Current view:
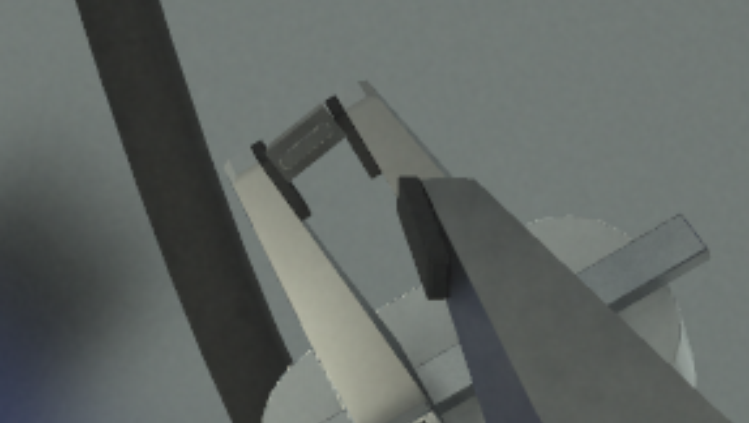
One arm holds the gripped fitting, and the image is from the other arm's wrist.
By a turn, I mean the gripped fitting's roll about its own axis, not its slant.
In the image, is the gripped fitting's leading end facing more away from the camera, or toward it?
toward
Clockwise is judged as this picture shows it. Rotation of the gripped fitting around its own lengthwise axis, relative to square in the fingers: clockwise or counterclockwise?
counterclockwise
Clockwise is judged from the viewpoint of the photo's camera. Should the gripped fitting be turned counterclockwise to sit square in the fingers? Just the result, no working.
no
